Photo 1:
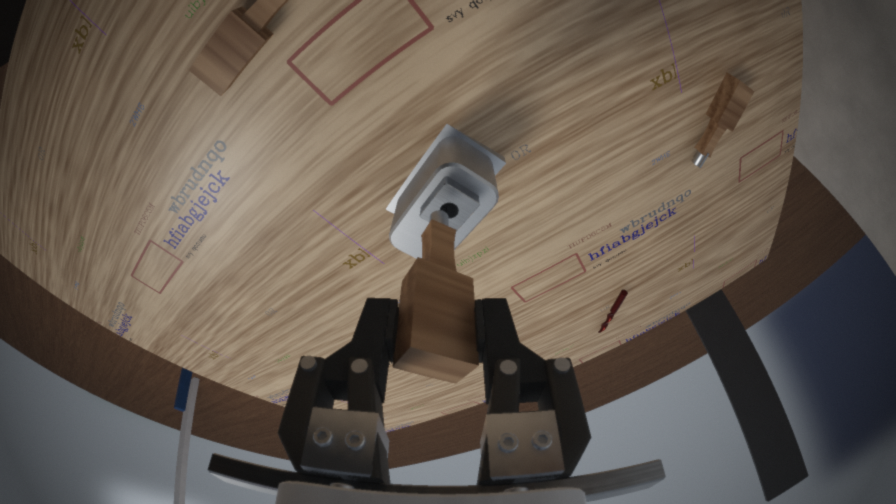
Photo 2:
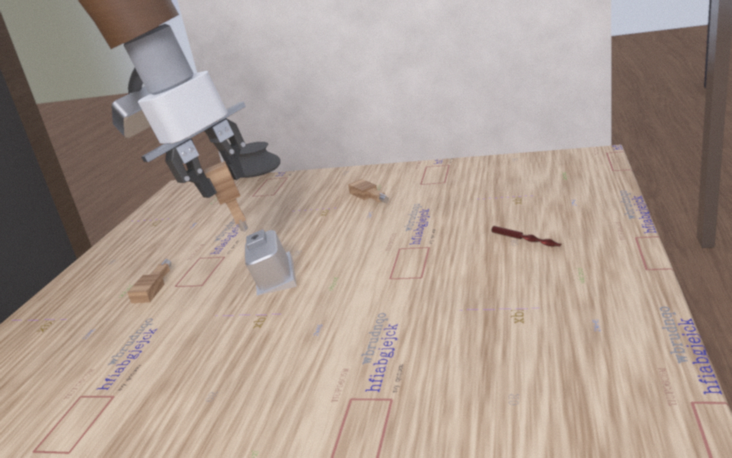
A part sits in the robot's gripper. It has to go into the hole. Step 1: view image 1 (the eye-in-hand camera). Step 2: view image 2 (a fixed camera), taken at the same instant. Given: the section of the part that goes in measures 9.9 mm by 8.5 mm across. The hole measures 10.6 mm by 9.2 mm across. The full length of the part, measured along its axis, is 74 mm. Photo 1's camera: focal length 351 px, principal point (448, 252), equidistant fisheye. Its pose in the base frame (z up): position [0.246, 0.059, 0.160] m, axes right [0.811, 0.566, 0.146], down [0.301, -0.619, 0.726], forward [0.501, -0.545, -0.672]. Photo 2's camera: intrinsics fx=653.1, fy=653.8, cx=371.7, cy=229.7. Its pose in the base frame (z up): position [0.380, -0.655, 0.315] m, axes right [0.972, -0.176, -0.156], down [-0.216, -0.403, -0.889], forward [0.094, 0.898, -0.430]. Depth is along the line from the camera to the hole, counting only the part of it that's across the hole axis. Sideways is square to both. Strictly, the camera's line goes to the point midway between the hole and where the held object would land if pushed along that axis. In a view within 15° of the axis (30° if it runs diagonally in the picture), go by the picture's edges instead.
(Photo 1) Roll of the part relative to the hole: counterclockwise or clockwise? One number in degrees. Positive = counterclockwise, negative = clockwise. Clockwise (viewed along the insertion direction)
6
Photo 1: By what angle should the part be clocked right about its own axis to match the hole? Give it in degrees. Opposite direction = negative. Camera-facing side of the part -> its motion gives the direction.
6
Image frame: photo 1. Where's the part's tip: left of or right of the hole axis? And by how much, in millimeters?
4.5 mm left
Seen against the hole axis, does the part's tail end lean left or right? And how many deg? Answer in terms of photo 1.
1° right
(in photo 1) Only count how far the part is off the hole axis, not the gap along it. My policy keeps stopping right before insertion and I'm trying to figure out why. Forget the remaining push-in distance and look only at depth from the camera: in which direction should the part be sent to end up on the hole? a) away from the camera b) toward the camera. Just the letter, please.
a
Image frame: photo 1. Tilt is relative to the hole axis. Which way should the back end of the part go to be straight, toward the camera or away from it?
Toward the camera, by 2°.
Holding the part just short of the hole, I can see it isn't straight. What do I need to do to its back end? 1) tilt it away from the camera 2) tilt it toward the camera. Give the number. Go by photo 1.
2
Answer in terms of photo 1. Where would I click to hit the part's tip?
(439, 217)
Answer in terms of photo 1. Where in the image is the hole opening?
(449, 210)
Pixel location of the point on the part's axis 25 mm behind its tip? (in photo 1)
(437, 256)
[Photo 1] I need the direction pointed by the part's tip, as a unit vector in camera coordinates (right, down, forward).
[0.00, -0.67, 0.74]
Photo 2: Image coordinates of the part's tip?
(244, 229)
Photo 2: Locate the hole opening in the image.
(254, 236)
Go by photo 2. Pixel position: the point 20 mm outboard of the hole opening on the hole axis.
(246, 221)
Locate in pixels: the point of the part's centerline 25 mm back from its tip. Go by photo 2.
(234, 208)
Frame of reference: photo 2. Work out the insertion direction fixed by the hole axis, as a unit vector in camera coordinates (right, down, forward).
[0.35, 0.83, 0.44]
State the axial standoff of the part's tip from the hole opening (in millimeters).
12.0
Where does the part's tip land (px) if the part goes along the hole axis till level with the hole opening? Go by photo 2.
(249, 238)
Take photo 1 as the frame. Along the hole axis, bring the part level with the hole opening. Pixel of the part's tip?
(440, 203)
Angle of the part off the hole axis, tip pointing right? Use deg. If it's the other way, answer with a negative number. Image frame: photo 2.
-2
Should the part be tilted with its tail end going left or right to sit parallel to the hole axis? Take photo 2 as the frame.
left
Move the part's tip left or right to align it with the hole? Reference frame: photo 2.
right
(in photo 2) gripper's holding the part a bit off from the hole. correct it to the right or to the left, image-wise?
to the right
